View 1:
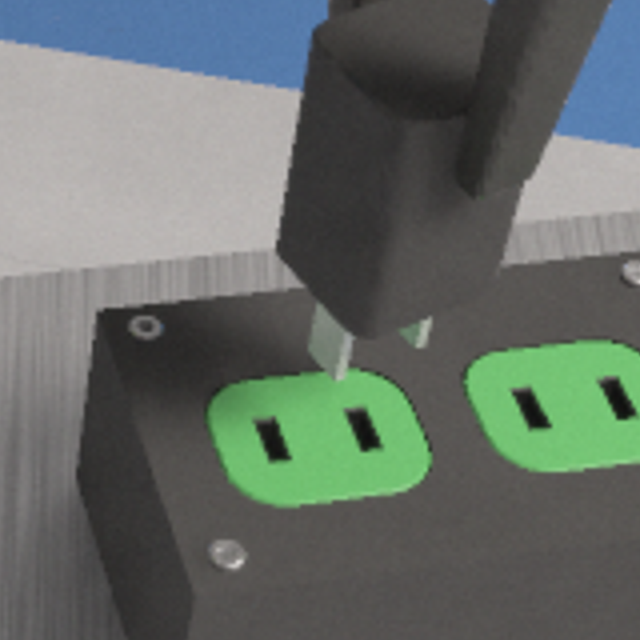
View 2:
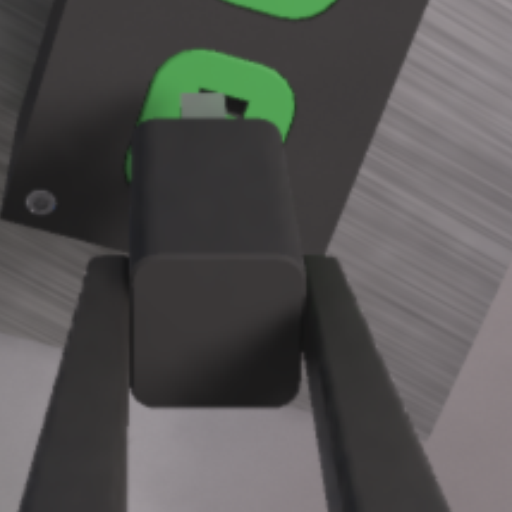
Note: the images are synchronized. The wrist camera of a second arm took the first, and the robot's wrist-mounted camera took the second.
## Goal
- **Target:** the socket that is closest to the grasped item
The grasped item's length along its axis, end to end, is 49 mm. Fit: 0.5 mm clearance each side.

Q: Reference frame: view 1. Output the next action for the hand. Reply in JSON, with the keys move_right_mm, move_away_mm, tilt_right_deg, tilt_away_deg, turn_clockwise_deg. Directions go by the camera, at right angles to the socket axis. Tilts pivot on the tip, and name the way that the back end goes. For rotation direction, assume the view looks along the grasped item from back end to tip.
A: {"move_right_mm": -3.4, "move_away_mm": -5.7, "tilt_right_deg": 1, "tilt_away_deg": 2, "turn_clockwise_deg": 17}
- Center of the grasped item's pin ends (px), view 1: [366, 350]
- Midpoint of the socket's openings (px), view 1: [318, 434]
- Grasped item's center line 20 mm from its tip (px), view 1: [391, 237]
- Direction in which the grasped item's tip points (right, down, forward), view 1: [-0.03, 0.62, 0.78]
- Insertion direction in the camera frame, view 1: [-0.06, 0.64, 0.77]
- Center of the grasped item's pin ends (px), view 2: [201, 134]
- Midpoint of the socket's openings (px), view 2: [208, 138]
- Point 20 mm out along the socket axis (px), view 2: [214, 201]
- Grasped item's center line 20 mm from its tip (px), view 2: [206, 206]
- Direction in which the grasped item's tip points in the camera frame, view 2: [0.00, -0.43, 0.90]
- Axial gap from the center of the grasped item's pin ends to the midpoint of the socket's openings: 11.4 mm
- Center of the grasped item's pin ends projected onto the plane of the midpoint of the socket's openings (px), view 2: [198, 101]
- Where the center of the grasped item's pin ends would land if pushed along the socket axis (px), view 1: [350, 410]
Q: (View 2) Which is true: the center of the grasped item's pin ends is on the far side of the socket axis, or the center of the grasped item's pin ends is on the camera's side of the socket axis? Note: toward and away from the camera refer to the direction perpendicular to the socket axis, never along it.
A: Camera's side
